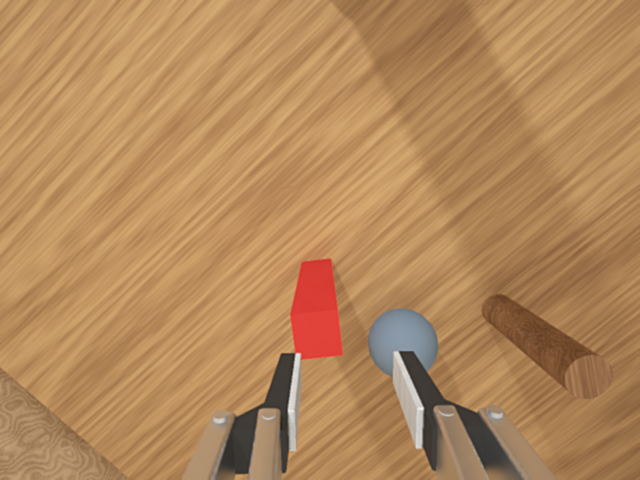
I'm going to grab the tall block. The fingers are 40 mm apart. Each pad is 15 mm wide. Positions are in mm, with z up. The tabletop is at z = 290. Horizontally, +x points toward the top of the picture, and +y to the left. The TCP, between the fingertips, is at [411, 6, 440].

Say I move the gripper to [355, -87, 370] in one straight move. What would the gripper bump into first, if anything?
Nothing

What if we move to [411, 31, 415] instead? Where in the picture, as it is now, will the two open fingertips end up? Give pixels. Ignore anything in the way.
[253, 343] and [332, 341]

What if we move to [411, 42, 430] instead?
[224, 358] and [310, 356]

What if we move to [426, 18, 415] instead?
[278, 313] and [359, 312]

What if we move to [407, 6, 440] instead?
[301, 377] and [392, 376]
